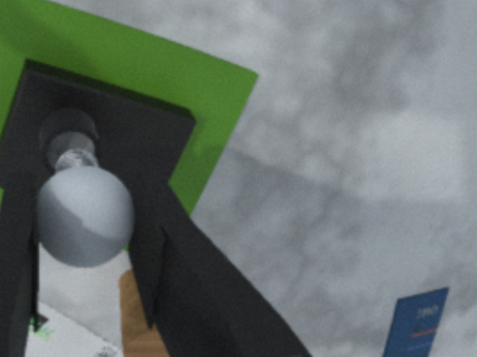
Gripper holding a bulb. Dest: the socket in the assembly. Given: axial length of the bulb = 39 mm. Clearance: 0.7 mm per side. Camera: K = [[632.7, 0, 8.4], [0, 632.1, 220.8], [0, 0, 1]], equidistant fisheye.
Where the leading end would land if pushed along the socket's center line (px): (76, 161)

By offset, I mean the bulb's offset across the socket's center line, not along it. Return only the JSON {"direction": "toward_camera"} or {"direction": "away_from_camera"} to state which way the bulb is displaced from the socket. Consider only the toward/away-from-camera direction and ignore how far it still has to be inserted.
{"direction": "away_from_camera"}

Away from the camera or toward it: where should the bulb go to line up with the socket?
Toward it
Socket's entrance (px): (71, 153)
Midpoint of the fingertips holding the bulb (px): (83, 214)
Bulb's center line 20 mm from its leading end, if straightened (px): (84, 203)
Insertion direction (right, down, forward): [0.00, -0.54, 0.84]
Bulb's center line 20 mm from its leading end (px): (82, 202)

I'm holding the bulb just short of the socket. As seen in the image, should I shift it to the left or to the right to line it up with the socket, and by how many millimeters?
To the left, 0.9 mm
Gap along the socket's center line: 3.1 mm
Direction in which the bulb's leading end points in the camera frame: [0.03, -0.53, 0.85]
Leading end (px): (77, 166)

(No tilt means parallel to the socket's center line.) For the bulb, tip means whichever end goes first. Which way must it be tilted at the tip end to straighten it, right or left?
left

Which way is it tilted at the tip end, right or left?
right
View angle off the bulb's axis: 27°

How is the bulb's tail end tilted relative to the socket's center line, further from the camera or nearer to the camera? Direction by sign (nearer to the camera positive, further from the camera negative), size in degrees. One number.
1
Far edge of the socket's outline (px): (75, 173)
